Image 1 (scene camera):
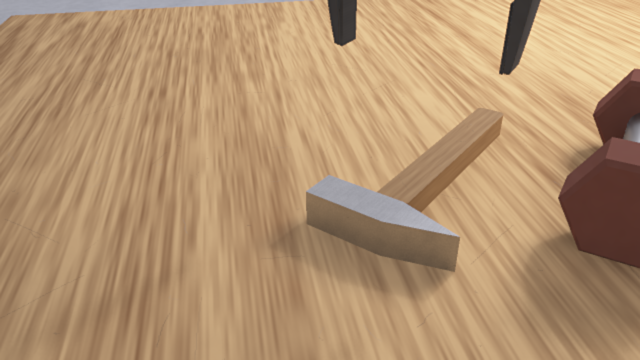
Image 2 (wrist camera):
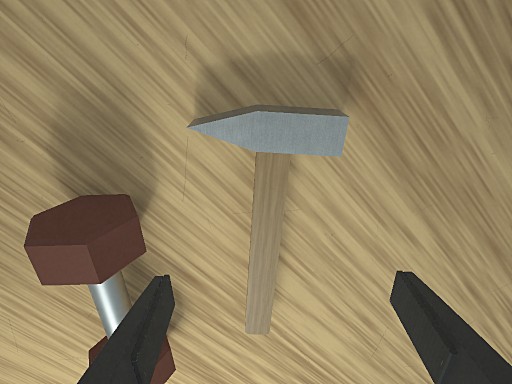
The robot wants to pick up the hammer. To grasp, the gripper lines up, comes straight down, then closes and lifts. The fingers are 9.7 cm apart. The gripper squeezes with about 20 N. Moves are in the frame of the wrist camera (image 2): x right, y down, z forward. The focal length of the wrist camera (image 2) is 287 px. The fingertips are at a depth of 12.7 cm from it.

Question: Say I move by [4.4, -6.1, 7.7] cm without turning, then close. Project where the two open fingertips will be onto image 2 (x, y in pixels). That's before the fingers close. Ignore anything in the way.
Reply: [266, 166] and [403, 163]

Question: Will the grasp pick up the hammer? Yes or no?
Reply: No
